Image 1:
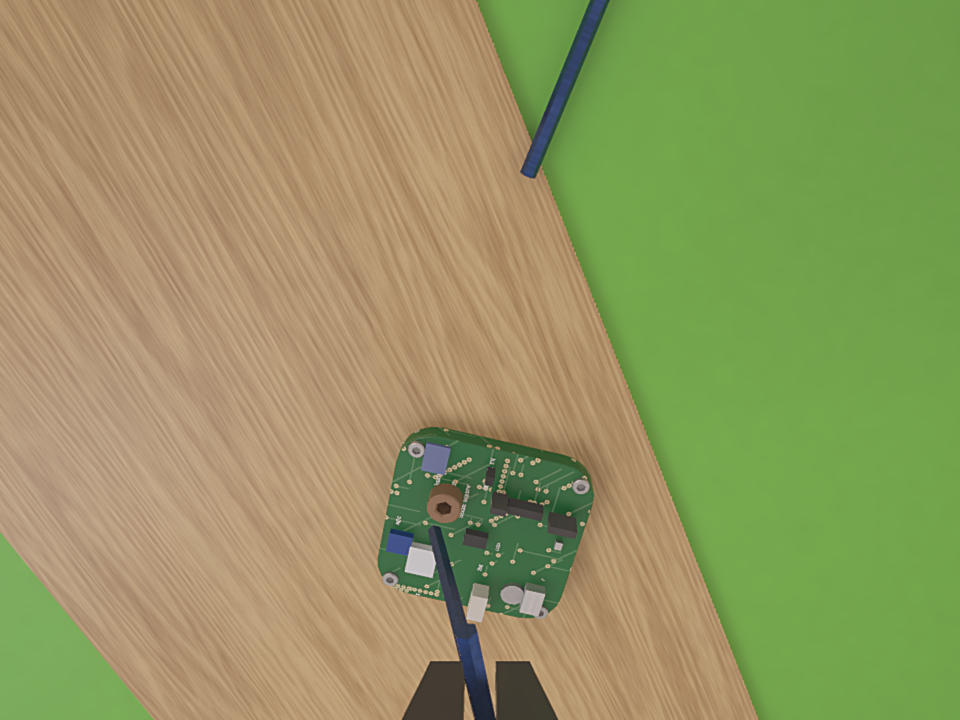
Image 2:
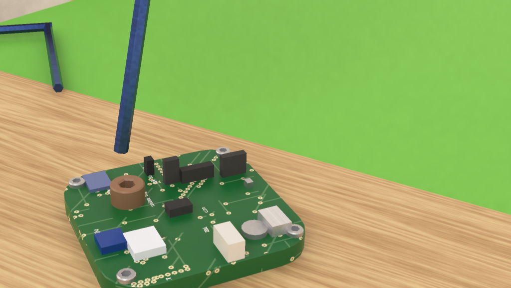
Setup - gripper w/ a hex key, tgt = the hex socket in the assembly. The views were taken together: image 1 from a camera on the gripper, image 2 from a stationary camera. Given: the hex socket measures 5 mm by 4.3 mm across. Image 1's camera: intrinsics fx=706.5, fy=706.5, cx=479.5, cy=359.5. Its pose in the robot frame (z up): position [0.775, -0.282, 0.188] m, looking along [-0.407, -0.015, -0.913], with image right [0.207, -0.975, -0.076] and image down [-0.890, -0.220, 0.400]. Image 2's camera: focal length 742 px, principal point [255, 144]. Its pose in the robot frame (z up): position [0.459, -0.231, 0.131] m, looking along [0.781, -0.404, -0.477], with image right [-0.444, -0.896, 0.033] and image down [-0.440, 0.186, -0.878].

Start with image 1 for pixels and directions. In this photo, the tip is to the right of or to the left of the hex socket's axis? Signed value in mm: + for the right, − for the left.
-1
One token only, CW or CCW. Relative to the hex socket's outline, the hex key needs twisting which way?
CW
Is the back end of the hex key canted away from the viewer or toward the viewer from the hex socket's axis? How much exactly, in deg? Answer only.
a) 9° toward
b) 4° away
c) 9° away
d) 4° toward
a
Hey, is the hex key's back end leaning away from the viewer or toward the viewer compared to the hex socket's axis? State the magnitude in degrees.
9° toward
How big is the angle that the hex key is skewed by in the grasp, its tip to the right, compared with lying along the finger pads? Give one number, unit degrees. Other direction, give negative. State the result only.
-11
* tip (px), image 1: [434, 530]
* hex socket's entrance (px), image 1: [443, 509]
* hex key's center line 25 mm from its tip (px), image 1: [448, 582]
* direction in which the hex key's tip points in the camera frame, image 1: [-0.20, -0.30, 0.93]
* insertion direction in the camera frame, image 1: [0.08, -0.40, 0.91]
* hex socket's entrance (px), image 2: [127, 183]
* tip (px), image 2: [120, 152]
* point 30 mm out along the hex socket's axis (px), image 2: [121, 92]
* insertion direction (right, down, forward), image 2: [-0.03, 0.88, 0.48]
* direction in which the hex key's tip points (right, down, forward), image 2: [-0.18, 0.96, 0.24]
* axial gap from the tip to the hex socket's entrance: 11 mm
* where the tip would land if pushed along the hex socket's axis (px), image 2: [122, 183]
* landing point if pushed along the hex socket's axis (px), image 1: [439, 508]
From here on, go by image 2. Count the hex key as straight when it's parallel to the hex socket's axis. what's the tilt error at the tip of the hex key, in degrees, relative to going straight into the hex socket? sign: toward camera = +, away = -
+13°
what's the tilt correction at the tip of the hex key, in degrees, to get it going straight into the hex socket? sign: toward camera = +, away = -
-13°
